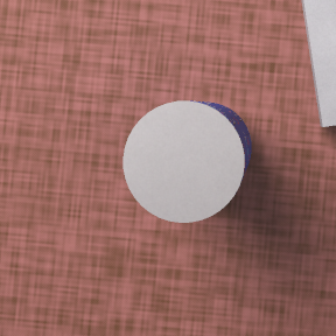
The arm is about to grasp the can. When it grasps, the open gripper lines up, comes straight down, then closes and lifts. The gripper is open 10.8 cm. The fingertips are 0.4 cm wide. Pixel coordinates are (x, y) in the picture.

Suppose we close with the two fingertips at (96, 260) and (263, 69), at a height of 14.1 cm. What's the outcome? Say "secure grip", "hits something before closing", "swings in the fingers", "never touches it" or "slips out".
never touches it
